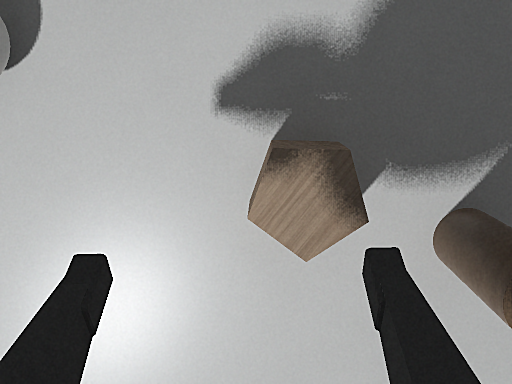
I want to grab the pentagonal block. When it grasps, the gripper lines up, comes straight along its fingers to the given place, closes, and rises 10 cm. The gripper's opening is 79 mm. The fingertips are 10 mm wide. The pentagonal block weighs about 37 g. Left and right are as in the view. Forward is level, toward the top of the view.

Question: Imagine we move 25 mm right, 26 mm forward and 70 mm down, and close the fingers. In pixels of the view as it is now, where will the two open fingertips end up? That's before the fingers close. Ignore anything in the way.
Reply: (211, 155) and (390, 151)

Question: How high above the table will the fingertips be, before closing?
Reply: 24 mm

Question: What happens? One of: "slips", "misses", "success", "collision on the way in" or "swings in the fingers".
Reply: success
